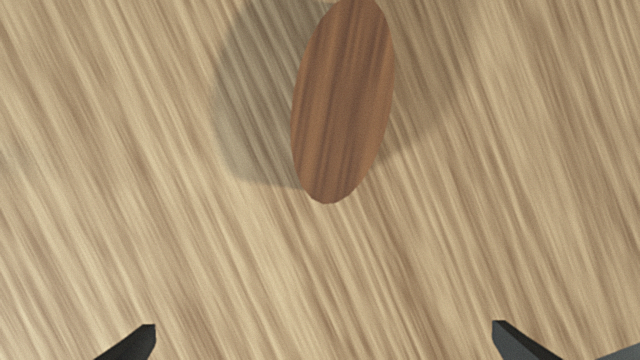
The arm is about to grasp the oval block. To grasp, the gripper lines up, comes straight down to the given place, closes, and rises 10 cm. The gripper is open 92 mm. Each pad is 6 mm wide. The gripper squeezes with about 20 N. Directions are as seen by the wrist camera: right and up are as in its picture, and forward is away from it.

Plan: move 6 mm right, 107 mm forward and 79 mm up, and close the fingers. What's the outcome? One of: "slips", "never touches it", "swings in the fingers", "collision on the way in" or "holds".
holds

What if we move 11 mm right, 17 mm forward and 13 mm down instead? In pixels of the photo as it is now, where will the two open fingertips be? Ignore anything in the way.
(210, 358) and (507, 355)

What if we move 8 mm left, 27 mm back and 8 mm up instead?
(76, 332) and (496, 328)
